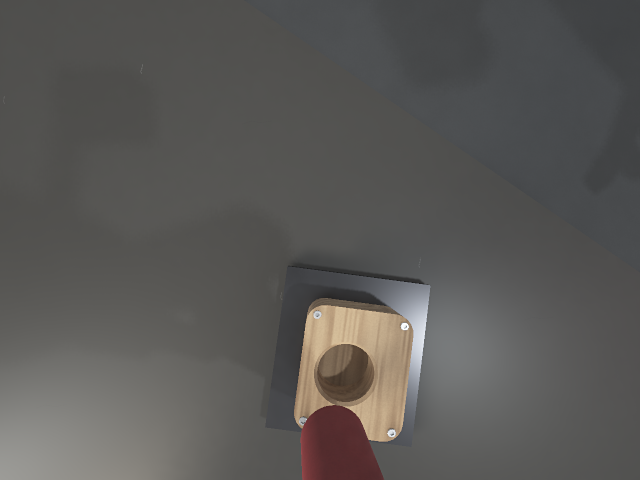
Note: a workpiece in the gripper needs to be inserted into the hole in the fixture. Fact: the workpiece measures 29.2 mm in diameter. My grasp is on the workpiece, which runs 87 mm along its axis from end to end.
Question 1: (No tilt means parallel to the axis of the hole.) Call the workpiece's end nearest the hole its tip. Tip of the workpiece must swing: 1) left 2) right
2
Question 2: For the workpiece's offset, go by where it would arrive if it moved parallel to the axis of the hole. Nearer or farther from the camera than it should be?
farther
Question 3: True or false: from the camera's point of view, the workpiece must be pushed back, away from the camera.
False
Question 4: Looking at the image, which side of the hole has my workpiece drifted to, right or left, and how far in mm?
Left, 11.1 mm
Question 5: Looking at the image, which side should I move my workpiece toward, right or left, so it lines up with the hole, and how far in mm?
Right, 11.1 mm
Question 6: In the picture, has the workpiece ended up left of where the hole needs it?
Yes
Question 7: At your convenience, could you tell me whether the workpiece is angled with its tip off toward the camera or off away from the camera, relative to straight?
Toward
